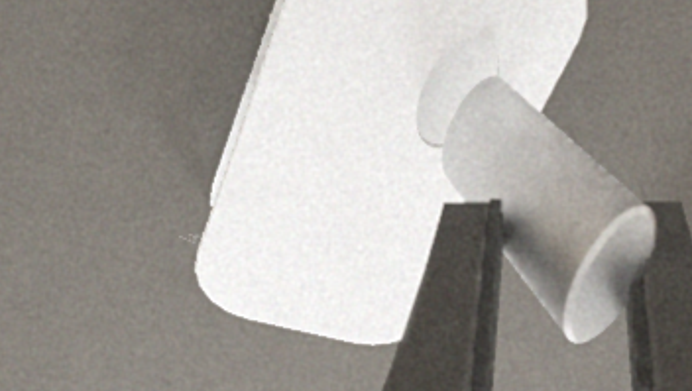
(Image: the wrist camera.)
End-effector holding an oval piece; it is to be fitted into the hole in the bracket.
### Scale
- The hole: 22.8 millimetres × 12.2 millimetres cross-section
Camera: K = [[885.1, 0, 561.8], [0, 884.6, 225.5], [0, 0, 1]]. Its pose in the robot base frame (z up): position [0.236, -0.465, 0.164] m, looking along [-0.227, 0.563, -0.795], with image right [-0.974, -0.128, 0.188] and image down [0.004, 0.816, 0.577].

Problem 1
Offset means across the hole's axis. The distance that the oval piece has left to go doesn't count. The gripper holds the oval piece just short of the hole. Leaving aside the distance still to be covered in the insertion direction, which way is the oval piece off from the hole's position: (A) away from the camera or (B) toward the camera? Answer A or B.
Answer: A
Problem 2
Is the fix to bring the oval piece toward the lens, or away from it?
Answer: Toward the lens, 4.1 mm.
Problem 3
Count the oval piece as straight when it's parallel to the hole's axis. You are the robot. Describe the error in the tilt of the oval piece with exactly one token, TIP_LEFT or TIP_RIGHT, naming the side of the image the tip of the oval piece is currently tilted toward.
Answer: TIP_LEFT
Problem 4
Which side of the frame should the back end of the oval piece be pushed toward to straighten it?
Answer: Left
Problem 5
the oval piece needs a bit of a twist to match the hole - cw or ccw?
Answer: ccw
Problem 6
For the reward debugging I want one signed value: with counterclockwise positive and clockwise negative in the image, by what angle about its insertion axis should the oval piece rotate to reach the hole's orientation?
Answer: 2°
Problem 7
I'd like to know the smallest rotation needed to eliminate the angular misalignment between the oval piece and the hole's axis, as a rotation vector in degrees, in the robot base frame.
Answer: [-8, 13, 0]
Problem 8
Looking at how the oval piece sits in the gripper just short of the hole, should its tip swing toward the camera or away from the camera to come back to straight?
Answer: Its tip should swing 4° toward the camera.
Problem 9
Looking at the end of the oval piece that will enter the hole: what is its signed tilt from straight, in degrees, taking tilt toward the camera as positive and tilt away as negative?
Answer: -4°
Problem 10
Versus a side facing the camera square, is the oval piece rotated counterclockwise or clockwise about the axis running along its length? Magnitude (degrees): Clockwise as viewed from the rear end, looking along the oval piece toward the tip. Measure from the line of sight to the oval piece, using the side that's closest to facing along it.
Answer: 26° counterclockwise
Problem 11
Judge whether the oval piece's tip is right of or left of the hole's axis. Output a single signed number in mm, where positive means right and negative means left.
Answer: +1.6
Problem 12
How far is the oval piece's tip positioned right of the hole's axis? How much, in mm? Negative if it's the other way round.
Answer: +1.6
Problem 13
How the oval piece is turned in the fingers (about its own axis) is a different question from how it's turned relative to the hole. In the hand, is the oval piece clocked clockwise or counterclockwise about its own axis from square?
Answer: clockwise
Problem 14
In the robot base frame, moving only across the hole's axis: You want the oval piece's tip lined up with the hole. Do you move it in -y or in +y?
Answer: -y
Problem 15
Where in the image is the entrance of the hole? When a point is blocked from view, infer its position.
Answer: (457, 94)
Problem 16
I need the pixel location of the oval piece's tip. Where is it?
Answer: (474, 128)
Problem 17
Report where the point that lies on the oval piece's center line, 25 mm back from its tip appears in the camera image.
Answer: (529, 189)
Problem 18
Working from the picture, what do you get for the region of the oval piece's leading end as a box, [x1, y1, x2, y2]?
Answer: [444, 78, 503, 176]
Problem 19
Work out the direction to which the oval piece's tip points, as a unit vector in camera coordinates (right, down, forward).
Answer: [-0.41, -0.45, 0.79]
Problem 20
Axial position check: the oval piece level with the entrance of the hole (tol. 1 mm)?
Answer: no
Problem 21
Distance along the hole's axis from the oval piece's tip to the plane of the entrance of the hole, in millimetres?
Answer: 5.4 mm
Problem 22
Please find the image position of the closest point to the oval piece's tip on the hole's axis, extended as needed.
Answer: (460, 109)
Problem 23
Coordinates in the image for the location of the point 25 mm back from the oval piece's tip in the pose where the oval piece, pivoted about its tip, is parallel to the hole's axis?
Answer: (492, 210)
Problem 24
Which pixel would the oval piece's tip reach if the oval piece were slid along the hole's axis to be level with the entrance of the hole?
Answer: (470, 113)
